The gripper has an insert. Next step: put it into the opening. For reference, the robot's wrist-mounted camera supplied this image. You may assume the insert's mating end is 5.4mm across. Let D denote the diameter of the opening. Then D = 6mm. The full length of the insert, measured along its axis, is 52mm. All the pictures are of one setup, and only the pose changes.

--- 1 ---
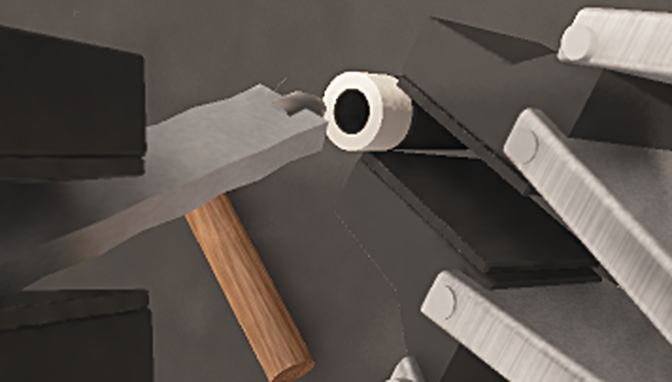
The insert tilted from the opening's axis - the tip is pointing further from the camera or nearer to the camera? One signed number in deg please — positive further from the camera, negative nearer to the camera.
7
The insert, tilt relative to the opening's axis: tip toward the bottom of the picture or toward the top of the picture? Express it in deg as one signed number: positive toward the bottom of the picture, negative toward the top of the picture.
-19
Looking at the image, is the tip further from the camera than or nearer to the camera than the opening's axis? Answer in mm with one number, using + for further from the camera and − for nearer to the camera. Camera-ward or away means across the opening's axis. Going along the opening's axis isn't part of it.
-4.5
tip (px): [317, 106]
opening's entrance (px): [351, 111]

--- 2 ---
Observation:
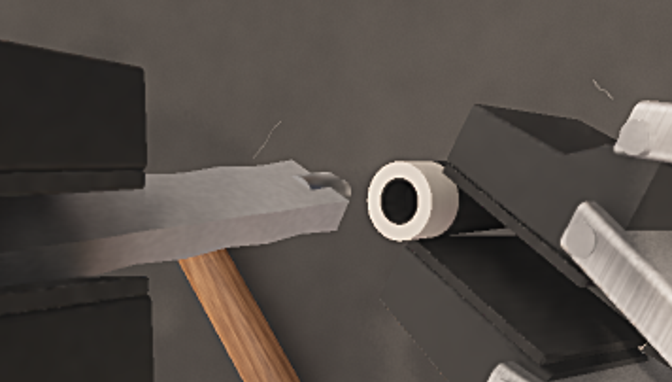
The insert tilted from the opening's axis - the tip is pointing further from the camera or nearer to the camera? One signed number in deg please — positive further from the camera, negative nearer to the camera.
0
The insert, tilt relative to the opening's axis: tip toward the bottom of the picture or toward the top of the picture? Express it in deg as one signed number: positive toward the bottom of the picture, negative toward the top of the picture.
-4
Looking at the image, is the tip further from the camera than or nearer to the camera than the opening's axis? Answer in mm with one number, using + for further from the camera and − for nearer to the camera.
-0.1
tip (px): [342, 191]
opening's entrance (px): [399, 201]

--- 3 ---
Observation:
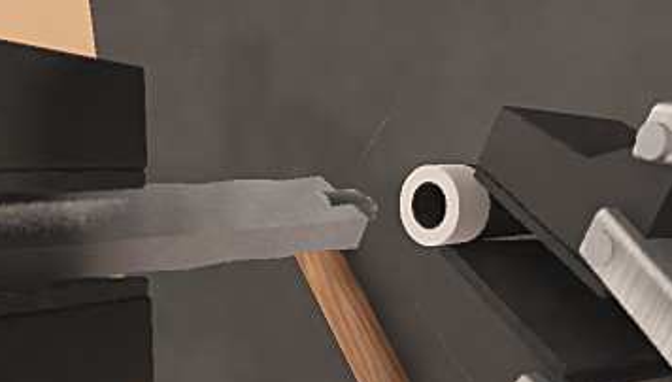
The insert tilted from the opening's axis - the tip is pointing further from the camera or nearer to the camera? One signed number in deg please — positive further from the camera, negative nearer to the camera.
0
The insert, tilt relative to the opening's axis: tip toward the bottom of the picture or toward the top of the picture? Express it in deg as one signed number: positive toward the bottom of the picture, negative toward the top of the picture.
0
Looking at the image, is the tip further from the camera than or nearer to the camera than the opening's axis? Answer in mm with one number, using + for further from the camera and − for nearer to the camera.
0.0
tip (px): [369, 209]
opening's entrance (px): [429, 205]

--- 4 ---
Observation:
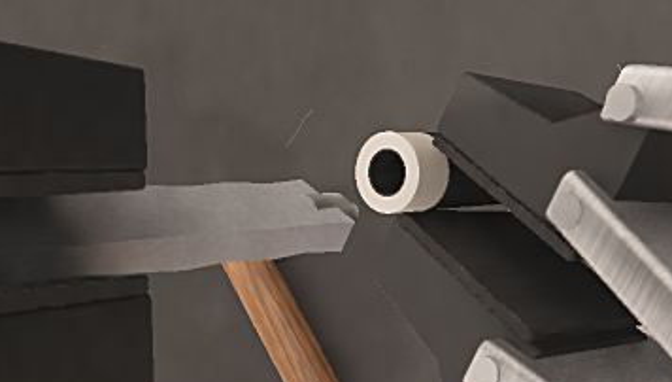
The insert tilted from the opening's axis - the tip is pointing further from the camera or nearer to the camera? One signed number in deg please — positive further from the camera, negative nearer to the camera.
1
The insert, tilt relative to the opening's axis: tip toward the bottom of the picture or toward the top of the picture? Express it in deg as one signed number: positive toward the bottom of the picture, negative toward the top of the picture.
0
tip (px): [350, 212]
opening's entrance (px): [386, 172]

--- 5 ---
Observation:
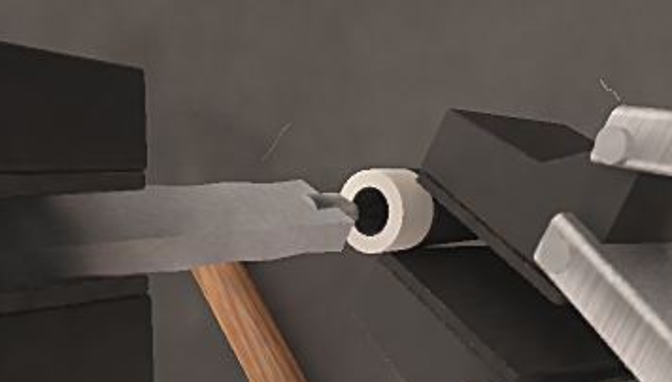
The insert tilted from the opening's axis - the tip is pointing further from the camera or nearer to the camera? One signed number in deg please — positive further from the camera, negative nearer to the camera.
0
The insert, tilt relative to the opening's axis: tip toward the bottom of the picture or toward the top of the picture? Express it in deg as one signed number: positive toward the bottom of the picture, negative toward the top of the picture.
0
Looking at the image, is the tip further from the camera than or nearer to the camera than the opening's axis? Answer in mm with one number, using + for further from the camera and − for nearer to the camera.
0.0
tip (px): [350, 212]
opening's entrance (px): [369, 211]

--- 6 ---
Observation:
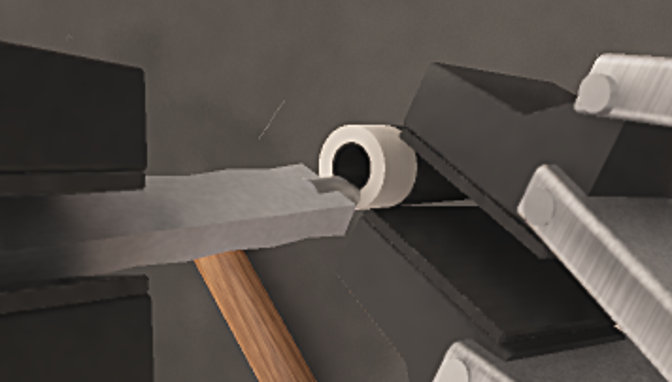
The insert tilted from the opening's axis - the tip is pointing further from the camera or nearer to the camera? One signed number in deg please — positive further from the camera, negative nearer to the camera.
-1
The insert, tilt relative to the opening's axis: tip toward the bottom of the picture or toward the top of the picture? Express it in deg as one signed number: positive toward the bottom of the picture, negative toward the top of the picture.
-2
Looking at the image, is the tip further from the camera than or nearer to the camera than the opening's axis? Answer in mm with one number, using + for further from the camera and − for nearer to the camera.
-0.2
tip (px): [352, 195]
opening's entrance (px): [351, 167]

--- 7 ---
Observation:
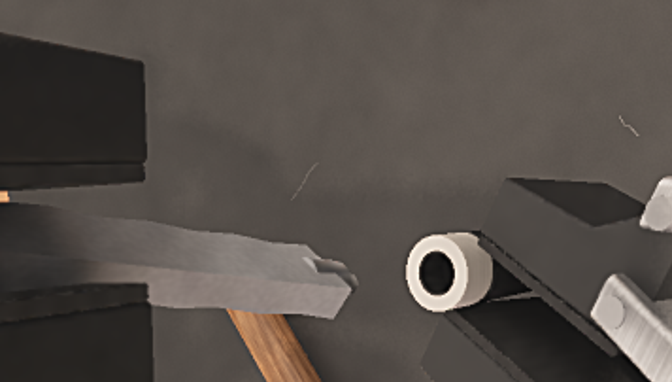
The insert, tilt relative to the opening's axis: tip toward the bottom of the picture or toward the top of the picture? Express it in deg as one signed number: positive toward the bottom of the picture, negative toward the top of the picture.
12
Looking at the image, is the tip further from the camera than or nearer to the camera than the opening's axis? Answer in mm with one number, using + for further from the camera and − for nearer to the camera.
-1.6
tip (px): [348, 284]
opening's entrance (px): [436, 273]

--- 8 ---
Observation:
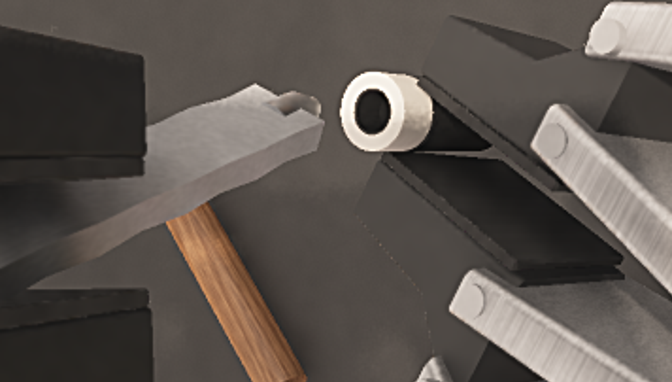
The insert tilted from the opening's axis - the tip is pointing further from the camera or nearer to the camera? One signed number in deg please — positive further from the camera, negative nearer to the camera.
7
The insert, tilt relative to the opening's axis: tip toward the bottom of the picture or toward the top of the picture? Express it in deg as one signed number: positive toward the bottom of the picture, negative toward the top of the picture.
-19
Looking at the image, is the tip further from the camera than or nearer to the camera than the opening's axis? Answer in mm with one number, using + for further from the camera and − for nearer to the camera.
0.1
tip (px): [311, 106]
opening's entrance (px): [372, 111]
